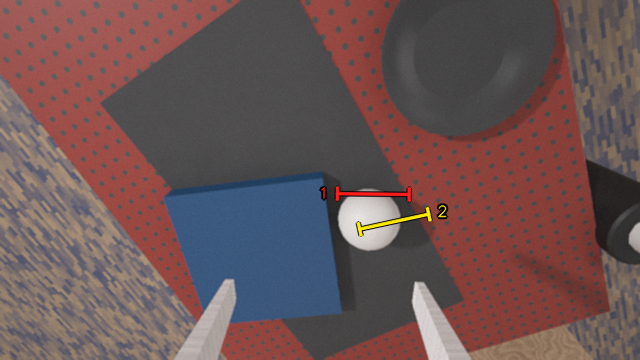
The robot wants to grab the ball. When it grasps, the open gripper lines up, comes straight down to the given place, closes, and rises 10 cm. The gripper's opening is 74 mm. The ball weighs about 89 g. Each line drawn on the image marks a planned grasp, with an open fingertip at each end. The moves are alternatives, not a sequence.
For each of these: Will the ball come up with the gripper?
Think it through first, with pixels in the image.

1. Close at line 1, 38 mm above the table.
Open fingertips: [337, 193] and [409, 194]
Way in: clear.
The fingers overlap it by 15 mm from their tips.
They meet a corner or a slope.
That's too steep for friction to hold.
Answer: No.

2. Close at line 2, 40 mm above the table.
Open fingertips: [359, 229] and [428, 214]
Way in: a finger hits the ball at [360, 237].
Answer: No.
